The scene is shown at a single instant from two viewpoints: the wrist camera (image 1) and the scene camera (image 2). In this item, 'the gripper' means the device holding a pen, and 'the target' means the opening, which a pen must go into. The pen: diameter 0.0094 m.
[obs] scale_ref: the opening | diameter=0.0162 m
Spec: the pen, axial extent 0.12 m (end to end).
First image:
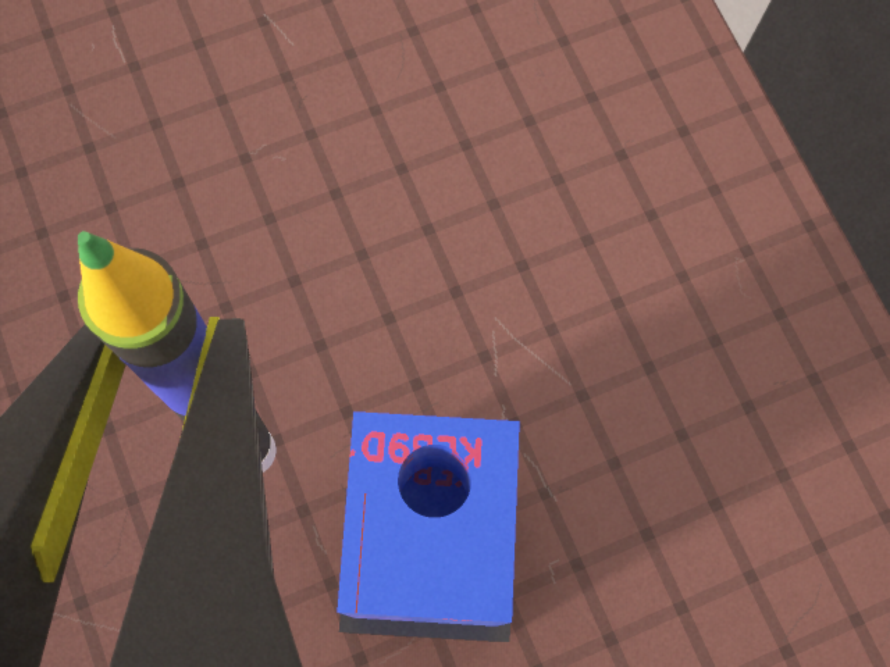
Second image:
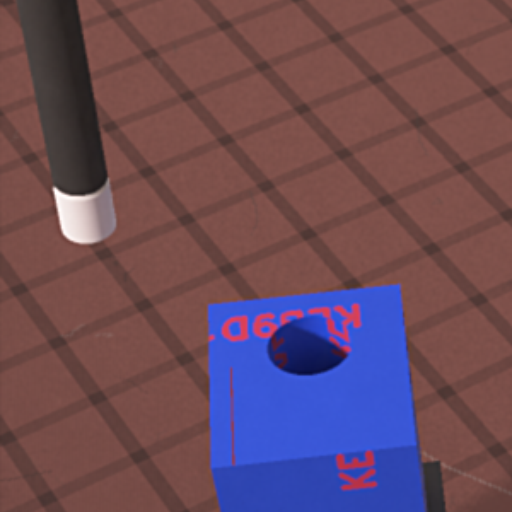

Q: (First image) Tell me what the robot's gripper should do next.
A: Swing the pen's tail end 2.9° left, pivoting on its bottom. Move the pen 34.6 mm right. Then guide it straight in.
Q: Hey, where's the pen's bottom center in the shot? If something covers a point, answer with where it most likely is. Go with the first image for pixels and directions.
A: [251, 451]
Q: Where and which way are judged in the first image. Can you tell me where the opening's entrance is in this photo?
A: [434, 480]
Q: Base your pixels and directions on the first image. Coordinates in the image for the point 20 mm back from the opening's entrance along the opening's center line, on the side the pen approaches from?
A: [435, 466]
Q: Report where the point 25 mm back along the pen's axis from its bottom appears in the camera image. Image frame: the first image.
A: [234, 430]
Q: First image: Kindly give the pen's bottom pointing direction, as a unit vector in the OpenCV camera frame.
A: [-0.07, 0.25, 0.97]
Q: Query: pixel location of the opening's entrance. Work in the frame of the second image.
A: [309, 345]
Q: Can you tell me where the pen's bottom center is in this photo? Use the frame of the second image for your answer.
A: [89, 229]
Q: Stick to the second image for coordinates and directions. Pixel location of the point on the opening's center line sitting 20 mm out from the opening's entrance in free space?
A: [296, 268]
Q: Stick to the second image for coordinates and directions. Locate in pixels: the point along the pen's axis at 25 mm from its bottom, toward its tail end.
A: [69, 120]
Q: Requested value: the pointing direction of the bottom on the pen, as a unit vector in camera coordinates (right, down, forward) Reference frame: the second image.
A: [-0.05, 0.68, 0.73]
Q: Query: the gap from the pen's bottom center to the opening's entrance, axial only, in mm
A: 35.9
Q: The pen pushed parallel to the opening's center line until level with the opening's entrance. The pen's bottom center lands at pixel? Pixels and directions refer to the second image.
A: [126, 371]
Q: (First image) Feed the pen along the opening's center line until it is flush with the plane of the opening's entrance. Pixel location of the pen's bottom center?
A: [277, 479]
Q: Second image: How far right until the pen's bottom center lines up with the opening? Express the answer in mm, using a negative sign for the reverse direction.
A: +34.5
